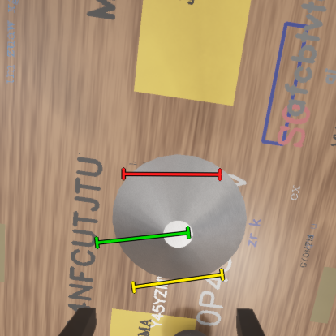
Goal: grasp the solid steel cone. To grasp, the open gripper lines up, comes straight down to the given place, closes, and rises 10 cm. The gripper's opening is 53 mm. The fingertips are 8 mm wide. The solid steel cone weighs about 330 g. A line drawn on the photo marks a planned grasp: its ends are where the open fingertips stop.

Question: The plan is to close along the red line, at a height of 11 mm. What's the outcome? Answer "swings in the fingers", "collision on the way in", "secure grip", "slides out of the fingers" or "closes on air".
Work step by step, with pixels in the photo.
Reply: Open fingertips: (123, 173) and (219, 174)
Way in: clear.
Between the pads: nothing. They close 3 mm short of it.
Answer: closes on air
